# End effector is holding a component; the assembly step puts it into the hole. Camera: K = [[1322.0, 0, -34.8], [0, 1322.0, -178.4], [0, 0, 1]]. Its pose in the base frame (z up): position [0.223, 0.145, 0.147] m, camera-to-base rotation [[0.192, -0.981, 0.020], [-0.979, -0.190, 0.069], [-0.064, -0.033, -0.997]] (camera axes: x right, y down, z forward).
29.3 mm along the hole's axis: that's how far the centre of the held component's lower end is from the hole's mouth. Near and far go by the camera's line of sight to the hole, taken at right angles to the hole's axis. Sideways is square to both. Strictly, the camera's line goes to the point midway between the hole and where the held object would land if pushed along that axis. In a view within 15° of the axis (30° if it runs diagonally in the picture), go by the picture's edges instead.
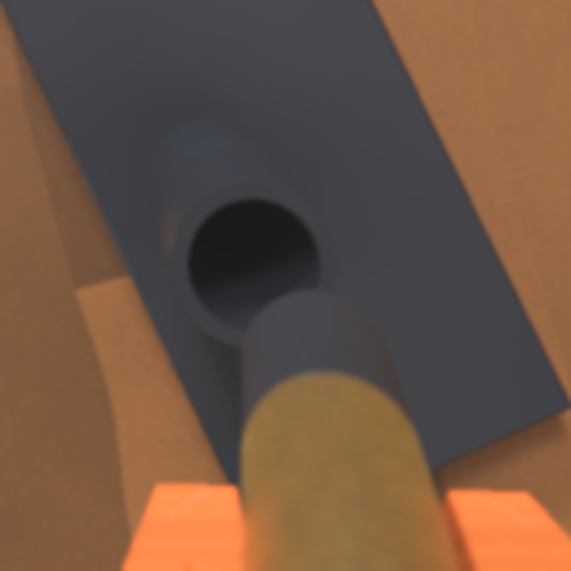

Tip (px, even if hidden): [315, 362]
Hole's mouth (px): [254, 264]
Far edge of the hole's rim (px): [285, 324]
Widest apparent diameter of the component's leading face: 150 px
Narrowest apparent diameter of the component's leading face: 136 px
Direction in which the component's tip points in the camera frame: [0.20, 0.05, 0.98]
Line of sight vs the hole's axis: 18 deg
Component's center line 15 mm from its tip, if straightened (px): [365, 455]
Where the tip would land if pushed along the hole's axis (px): [253, 246]

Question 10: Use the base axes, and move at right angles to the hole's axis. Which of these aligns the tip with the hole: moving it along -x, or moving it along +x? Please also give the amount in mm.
-x, 2 mm

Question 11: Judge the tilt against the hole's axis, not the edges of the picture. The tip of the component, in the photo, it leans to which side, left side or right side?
right

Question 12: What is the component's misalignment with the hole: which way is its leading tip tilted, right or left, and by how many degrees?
Right, 7 degrees

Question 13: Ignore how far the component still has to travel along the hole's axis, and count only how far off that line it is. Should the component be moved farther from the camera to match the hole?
Yes

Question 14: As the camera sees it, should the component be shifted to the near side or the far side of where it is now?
the far side

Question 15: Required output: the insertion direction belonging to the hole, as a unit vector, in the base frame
[0.00, 0.00, -1.00]

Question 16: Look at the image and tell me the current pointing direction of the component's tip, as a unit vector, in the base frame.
[0.01, -0.14, -0.99]

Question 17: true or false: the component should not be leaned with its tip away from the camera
true

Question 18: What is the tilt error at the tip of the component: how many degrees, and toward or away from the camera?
5° away from the camera
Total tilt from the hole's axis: 8 deg
